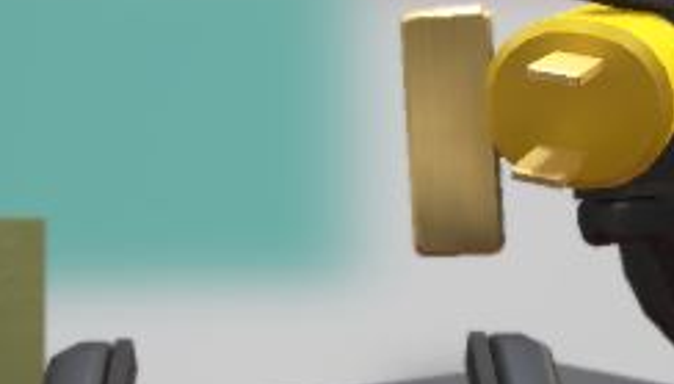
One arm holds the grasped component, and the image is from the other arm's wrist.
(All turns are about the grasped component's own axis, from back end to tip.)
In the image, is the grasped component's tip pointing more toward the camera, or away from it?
toward

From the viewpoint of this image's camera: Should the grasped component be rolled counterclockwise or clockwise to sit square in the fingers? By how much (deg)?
counterclockwise, 15 deg

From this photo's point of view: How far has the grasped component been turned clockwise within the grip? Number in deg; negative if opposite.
15
